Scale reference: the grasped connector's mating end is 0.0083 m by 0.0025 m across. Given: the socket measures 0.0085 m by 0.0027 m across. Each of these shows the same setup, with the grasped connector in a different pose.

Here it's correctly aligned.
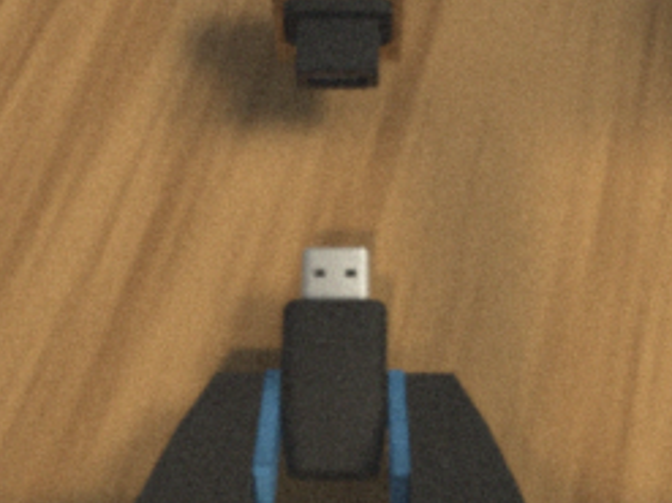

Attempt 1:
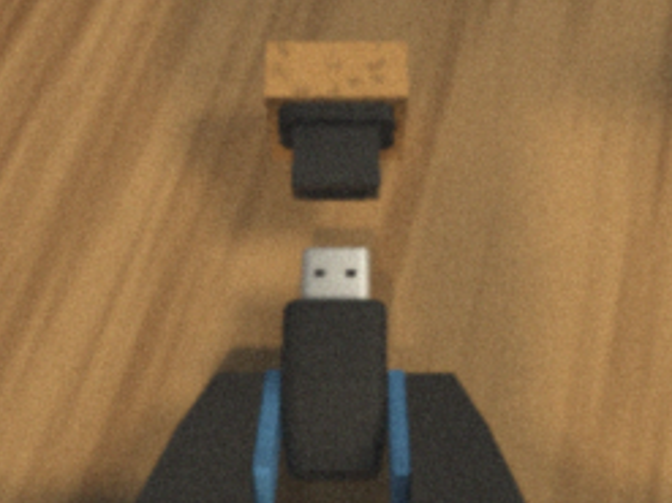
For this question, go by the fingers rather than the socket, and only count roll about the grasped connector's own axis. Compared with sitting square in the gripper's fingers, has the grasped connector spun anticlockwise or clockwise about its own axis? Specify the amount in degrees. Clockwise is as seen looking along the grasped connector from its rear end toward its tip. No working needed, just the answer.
0 degrees

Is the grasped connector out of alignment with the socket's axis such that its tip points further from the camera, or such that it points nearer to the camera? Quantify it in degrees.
0 degrees

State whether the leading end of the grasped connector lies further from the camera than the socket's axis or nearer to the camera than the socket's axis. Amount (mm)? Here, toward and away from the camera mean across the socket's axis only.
0.0 mm

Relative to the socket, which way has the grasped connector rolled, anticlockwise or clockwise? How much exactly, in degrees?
0 degrees

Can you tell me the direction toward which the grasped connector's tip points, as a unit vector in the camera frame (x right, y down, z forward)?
[0.00, -0.83, 0.56]

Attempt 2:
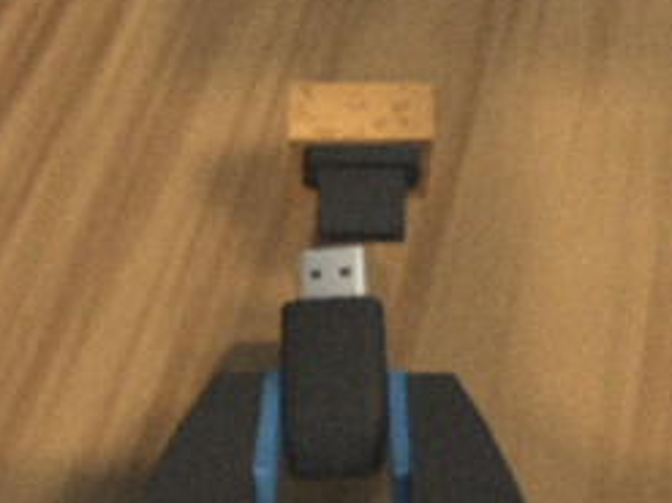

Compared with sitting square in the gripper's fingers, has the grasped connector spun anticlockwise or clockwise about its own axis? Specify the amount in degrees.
5 degrees anticlockwise

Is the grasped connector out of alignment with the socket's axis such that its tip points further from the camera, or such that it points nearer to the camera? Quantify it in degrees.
2 degrees further

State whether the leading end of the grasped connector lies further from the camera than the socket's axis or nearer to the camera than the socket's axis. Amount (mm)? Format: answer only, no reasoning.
1.0 mm nearer

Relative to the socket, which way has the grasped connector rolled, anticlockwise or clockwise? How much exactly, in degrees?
5 degrees anticlockwise

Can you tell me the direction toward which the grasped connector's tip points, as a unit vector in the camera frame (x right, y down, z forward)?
[-0.03, -0.81, 0.58]

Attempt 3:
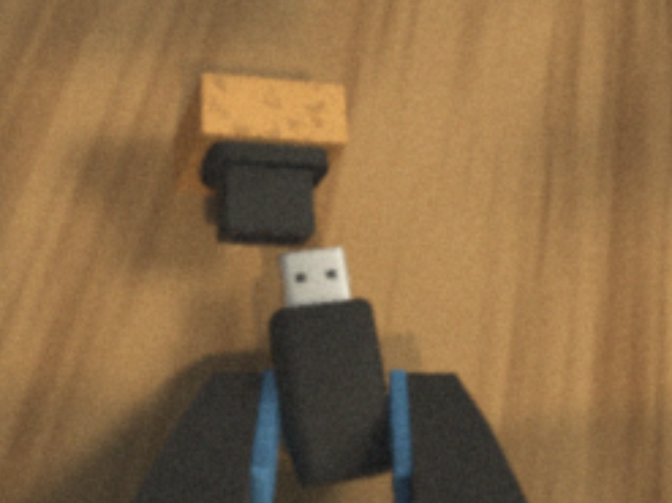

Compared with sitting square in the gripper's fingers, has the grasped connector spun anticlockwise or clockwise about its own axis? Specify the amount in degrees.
10 degrees clockwise

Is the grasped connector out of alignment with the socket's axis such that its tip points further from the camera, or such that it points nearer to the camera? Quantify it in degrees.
2 degrees nearer

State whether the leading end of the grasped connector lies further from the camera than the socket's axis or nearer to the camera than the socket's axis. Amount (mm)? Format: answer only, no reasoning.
1.4 mm further

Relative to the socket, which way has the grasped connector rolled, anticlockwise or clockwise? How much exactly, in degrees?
8 degrees anticlockwise

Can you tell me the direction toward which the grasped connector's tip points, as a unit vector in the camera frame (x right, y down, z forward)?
[-0.17, -0.86, 0.49]

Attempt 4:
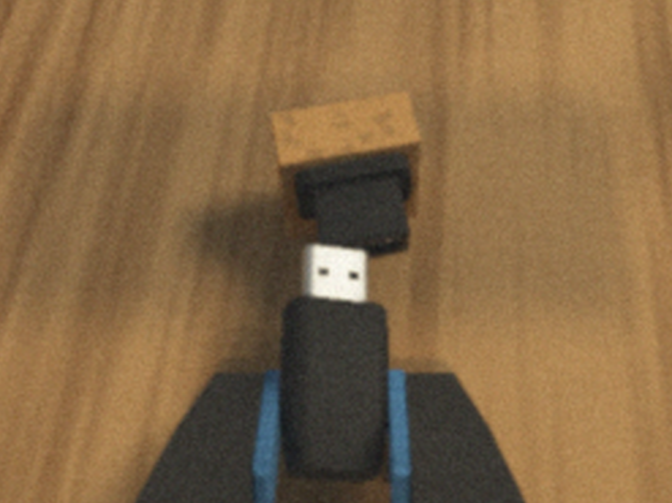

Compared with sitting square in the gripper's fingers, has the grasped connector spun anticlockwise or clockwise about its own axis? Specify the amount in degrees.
19 degrees clockwise

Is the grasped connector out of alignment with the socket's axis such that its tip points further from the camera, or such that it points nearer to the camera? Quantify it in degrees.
7 degrees nearer

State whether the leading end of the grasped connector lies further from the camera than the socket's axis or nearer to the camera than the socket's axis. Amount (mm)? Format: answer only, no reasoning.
2.9 mm nearer

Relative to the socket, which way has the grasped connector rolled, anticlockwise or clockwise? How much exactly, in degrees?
19 degrees clockwise

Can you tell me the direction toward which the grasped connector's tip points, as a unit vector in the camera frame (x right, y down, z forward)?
[0.00, -0.83, 0.56]

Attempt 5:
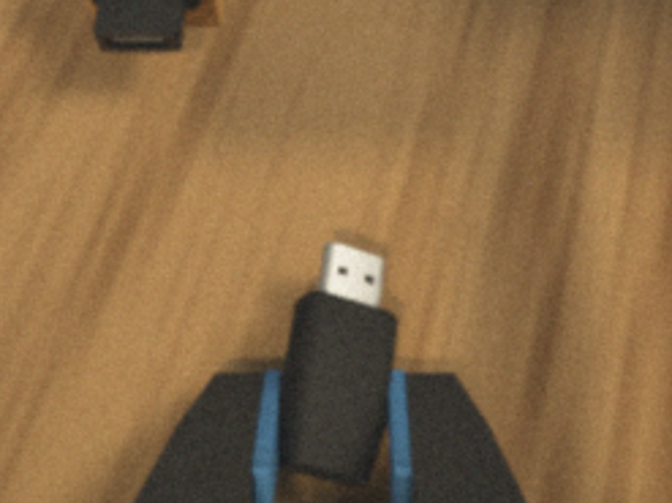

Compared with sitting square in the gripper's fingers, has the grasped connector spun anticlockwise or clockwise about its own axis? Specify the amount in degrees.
27 degrees clockwise

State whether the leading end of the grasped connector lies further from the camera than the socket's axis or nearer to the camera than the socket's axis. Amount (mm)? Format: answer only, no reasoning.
0.9 mm further

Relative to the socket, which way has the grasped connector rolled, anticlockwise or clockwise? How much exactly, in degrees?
27 degrees clockwise

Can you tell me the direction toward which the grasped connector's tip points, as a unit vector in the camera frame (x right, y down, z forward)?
[0.13, -0.82, 0.56]

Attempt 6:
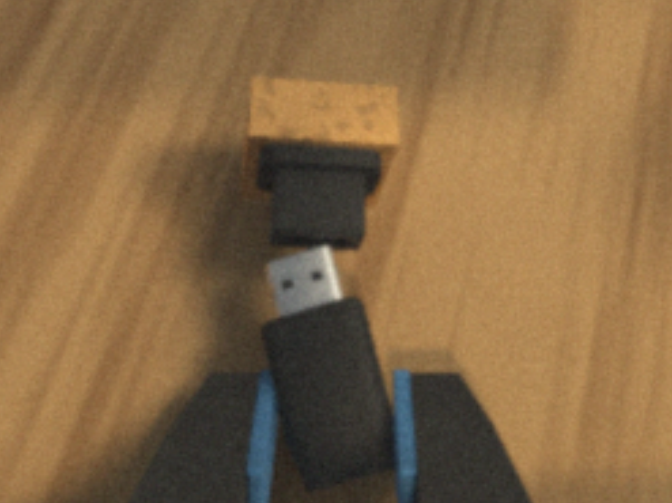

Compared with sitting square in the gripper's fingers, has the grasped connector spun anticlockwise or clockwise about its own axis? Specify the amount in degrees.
8 degrees anticlockwise

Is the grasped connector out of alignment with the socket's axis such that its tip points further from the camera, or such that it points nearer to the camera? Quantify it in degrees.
7 degrees nearer

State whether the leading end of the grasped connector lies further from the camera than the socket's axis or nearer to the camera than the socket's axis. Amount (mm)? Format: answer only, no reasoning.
1.4 mm further

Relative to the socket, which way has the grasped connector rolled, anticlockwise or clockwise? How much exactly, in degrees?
17 degrees anticlockwise

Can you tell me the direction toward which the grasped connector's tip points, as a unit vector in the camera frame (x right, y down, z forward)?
[-0.26, -0.87, 0.43]

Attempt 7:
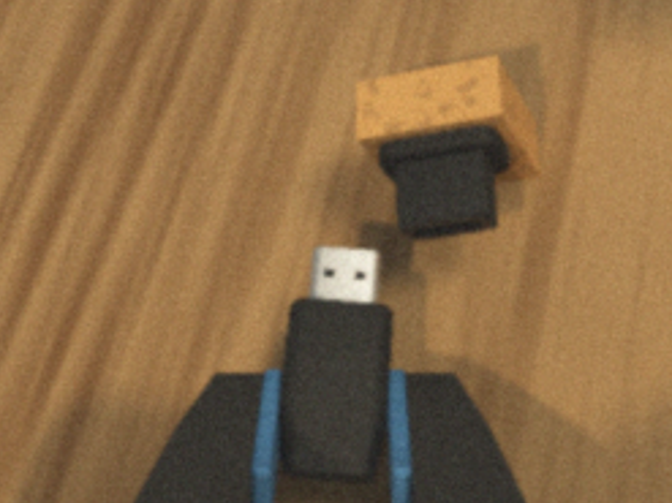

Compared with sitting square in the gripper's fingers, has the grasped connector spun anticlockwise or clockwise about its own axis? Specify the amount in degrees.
0 degrees

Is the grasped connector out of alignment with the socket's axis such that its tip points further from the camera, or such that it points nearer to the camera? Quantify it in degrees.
1 degree nearer

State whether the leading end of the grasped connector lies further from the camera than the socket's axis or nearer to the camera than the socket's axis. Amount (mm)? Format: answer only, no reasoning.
4.9 mm further

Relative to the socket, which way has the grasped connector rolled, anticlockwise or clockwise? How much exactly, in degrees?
22 degrees clockwise

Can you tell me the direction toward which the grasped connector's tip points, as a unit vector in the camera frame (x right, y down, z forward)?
[0.08, -0.84, 0.53]
